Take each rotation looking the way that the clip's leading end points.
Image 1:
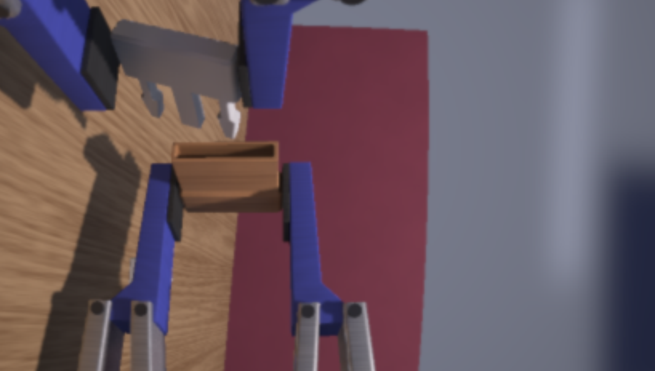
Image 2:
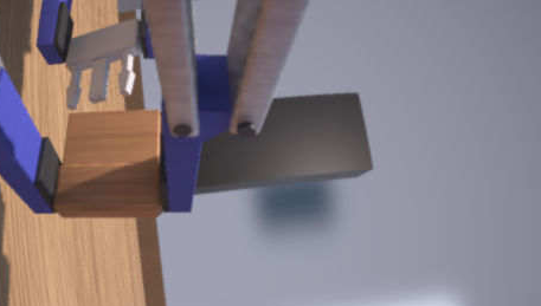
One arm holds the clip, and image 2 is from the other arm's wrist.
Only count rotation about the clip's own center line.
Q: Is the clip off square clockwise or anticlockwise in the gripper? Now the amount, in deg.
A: clockwise, 18 degrees
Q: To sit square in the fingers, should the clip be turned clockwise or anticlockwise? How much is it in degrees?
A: anticlockwise, 18 degrees
